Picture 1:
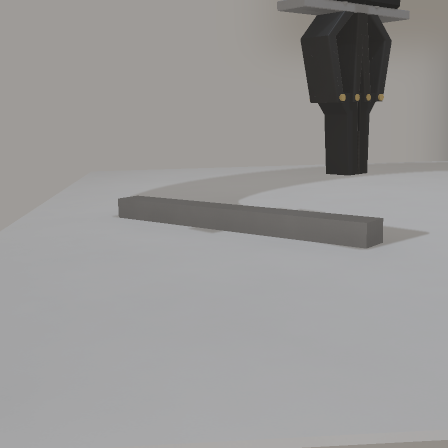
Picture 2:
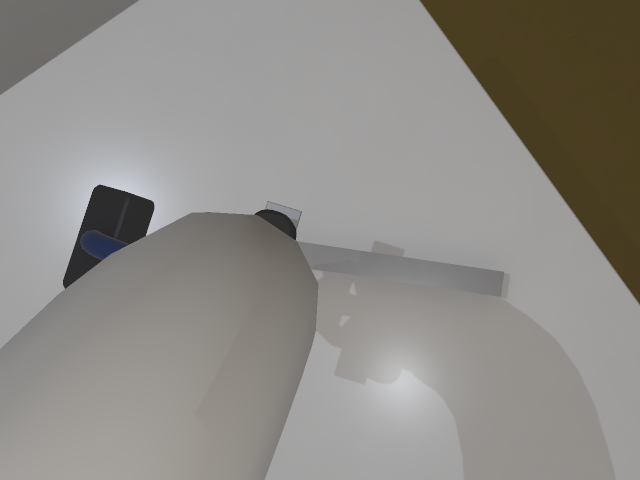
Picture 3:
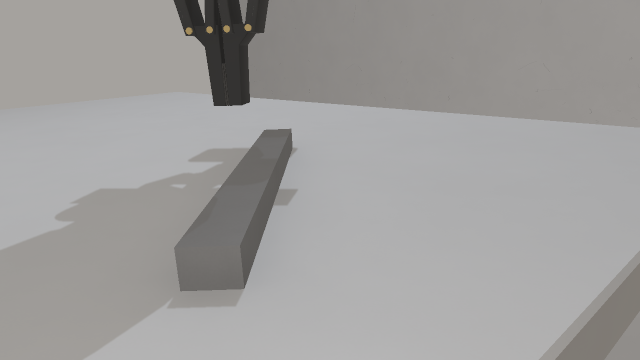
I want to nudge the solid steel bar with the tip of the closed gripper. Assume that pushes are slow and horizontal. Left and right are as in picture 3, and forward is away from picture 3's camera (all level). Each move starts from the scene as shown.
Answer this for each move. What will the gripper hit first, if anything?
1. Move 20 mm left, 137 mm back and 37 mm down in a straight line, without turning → Nothing
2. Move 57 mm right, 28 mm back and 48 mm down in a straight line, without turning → The solid steel bar
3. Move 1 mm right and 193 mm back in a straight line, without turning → Nothing
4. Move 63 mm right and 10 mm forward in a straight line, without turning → Nothing
